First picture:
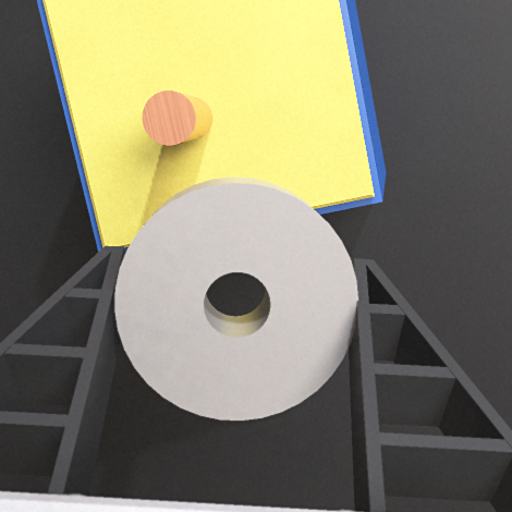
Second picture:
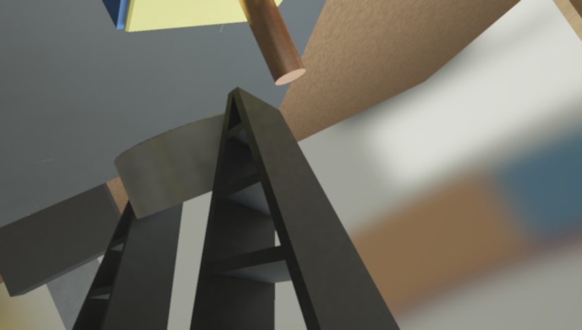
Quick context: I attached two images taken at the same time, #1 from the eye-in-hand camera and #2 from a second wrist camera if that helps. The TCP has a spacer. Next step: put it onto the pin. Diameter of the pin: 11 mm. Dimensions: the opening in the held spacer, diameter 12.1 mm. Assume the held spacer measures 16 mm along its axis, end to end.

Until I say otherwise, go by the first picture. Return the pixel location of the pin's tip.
(168, 118)
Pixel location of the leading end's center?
(235, 286)
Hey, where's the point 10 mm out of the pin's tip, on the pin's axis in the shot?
(162, 117)
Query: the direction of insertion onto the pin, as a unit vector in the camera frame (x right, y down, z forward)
[0.03, -0.18, 0.98]
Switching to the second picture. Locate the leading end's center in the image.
(196, 135)
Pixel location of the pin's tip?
(290, 77)
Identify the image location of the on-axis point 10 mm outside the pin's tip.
(302, 104)
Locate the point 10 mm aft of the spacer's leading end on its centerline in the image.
(209, 168)
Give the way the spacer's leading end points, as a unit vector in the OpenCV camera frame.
[-0.36, -0.93, -0.06]
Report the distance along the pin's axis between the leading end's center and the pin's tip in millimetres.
8 mm
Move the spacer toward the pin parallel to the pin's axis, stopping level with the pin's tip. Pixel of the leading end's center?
(184, 109)
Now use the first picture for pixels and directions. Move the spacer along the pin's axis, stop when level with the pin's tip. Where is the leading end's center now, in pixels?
(237, 278)
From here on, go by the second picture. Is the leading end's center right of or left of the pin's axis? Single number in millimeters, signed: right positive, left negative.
-33
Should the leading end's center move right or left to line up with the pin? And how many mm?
33 mm right
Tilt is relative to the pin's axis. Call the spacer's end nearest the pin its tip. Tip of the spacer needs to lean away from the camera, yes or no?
Yes
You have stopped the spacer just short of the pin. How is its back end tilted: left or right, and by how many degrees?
Left, 3°
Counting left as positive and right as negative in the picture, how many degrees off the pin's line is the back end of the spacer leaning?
3°
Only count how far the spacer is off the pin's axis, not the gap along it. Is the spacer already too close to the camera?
Yes
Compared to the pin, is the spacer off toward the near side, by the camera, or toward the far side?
Toward the near side, 13 mm.
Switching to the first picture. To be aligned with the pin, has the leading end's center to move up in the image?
Yes
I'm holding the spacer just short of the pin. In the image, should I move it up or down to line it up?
up
